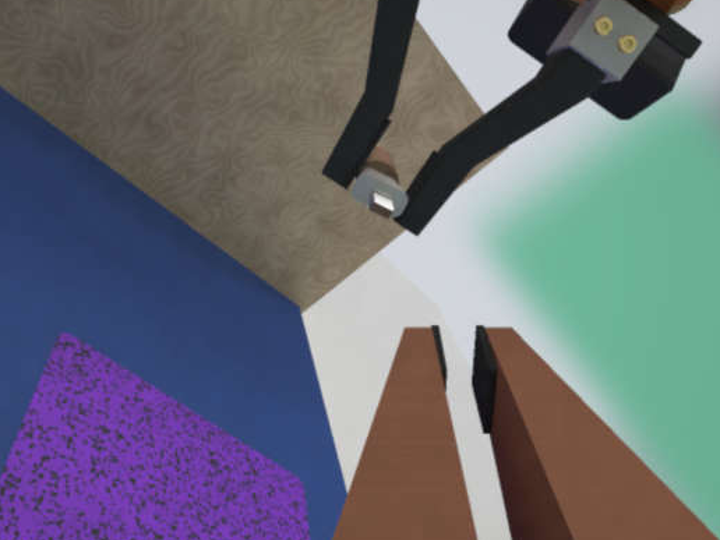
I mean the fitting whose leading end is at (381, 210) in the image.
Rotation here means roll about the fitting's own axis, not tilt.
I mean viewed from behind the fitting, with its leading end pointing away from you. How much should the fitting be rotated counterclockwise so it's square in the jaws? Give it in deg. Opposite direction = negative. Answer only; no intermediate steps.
6
